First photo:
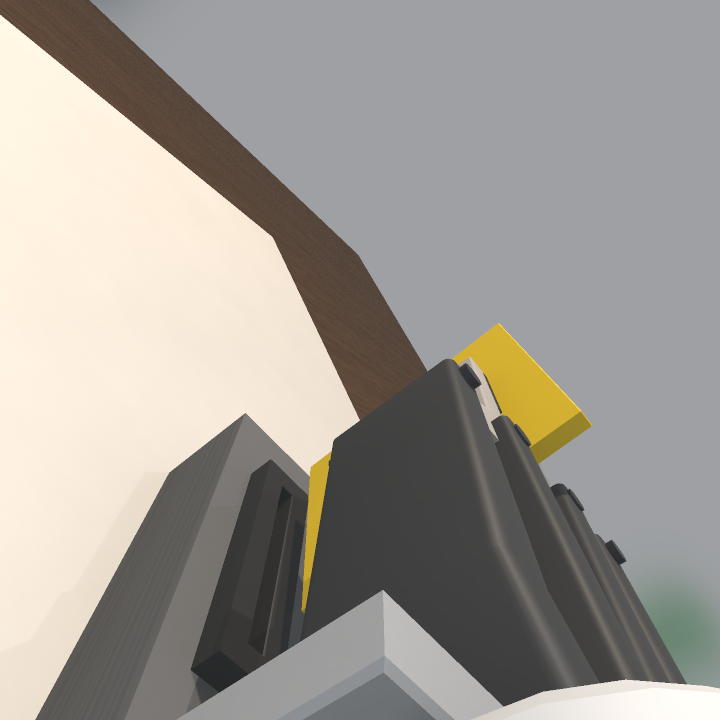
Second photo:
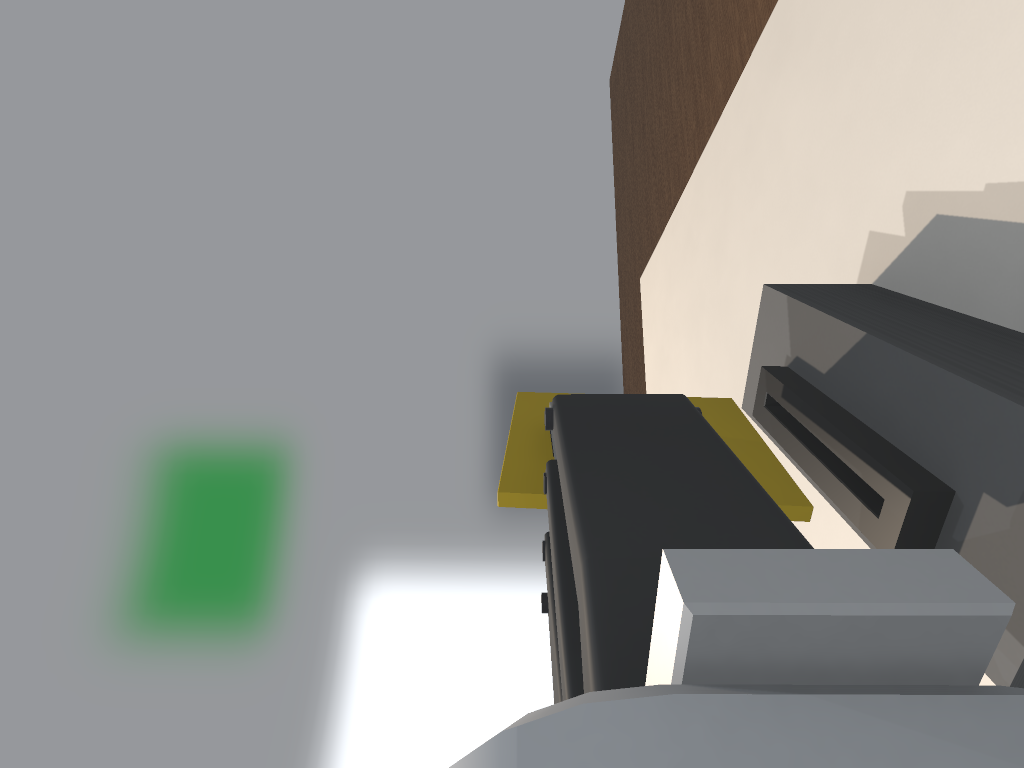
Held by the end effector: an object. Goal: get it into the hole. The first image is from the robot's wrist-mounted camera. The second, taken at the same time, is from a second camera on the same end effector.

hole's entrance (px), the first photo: x=274, y=555
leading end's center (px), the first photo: x=311, y=531
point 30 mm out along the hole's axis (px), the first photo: x=364, y=493
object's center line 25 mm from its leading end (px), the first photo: x=389, y=473
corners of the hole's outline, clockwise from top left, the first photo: x=282, y=485, x=292, y=495, x=263, y=654, x=248, y=642
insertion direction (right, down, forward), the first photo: [-0.77, 0.59, 0.23]
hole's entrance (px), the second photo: x=811, y=443
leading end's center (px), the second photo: x=764, y=448
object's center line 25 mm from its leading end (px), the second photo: x=668, y=444
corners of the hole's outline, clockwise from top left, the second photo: x=766, y=392, x=883, y=499, x=878, y=517, x=764, y=405
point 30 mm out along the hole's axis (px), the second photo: x=699, y=442
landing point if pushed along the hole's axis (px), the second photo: x=814, y=448
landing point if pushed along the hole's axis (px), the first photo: x=272, y=558
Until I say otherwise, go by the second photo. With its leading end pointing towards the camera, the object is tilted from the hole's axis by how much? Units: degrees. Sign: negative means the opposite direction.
+3
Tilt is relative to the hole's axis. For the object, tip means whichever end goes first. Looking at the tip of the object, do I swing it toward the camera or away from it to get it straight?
Away
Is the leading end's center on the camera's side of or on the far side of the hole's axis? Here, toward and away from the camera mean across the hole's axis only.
camera's side
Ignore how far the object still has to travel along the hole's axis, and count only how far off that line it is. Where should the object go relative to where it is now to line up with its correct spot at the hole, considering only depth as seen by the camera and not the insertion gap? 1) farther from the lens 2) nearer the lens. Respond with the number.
1
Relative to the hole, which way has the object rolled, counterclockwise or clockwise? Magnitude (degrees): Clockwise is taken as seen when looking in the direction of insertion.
0 deg
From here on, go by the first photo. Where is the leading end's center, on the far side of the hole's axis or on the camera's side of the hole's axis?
camera's side
